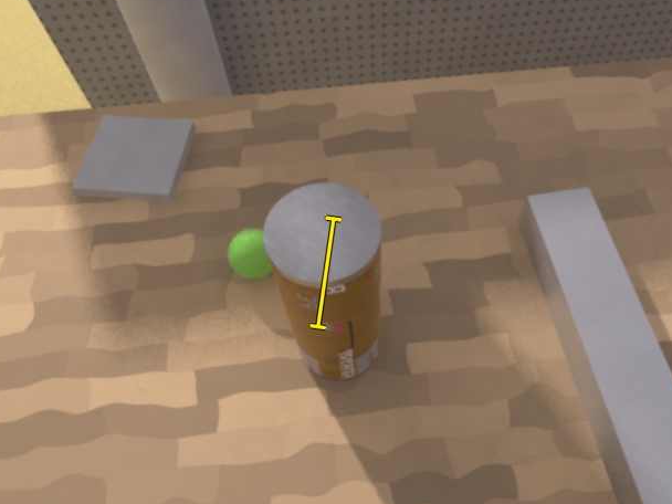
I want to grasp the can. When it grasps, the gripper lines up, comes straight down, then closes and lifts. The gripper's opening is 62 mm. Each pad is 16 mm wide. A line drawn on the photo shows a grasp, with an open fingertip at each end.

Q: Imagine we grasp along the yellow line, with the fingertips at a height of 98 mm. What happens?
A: It's held firmly, and lifts cleanly.
